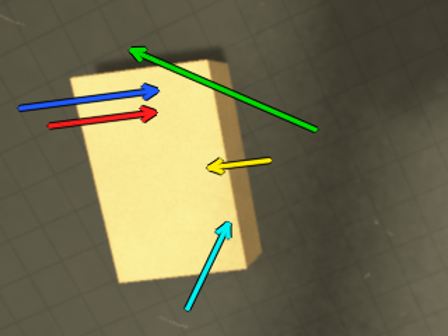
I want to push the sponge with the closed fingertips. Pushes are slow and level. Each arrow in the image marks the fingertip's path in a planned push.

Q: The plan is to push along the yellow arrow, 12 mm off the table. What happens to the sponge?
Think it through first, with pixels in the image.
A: The push goes from (269, 160) to (209, 167).
In the image, it goes mostly left.
The center of mass is at (173, 172).
The push's line passes through the center of mass.
Pushing left, through the center of mass, slides it with almost no turn.
Answer: It slides along with almost no turn.
